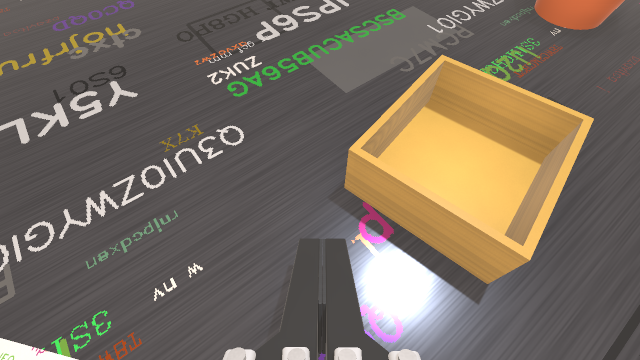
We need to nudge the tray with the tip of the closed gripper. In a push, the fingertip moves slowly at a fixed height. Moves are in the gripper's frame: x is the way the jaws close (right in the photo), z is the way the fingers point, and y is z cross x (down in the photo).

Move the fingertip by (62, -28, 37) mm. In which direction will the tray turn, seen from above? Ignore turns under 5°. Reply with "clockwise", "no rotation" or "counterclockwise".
no rotation
